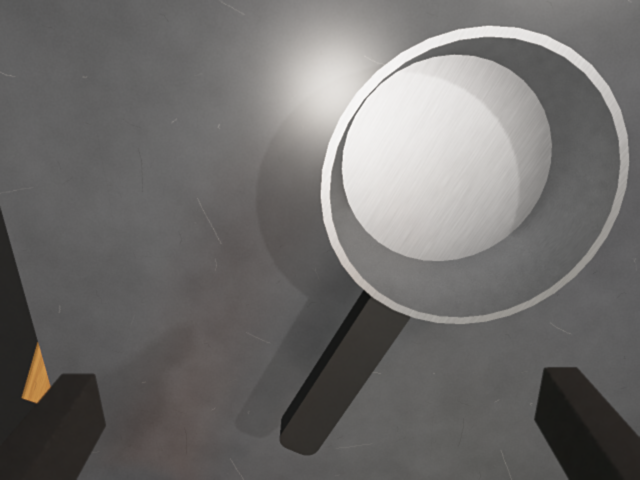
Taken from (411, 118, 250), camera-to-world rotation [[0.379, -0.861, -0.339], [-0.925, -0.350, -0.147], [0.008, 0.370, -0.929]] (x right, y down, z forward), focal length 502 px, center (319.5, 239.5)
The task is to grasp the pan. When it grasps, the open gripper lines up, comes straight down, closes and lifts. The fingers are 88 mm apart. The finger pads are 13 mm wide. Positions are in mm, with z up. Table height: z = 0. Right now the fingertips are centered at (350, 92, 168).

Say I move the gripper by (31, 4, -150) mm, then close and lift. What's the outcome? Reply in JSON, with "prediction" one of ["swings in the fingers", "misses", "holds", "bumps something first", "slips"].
{"prediction": "swings in the fingers"}

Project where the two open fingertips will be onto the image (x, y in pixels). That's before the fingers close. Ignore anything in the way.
(238, 126) and (431, 124)

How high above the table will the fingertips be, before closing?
18 mm
